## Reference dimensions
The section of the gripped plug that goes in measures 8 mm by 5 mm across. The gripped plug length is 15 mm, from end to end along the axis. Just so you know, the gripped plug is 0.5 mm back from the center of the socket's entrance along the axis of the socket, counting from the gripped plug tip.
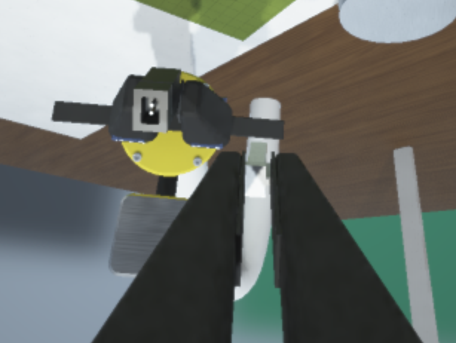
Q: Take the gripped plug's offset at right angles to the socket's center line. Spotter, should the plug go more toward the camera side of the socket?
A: Yes

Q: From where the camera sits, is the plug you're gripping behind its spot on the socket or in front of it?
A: Behind

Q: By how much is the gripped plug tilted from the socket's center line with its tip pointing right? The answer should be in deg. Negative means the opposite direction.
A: 3.4

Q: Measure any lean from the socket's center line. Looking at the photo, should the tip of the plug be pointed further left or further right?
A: It should be pointed further left.

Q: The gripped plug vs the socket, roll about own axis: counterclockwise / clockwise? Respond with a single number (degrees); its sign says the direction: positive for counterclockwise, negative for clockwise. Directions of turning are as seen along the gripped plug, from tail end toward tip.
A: 3.4

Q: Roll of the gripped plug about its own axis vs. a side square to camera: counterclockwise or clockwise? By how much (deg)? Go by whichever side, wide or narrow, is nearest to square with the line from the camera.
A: 5.0° counterclockwise

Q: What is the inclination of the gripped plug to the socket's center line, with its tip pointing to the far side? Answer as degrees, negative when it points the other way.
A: -3.4

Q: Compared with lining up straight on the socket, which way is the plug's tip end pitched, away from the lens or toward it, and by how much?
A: Toward the lens, 3.4°
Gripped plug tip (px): (258, 153)
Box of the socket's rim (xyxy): [140, 96, 160, 125]
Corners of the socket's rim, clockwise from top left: (141, 96), (160, 97), (159, 125), (140, 123)
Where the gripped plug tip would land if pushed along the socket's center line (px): (258, 152)
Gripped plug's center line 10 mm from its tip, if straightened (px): (259, 170)
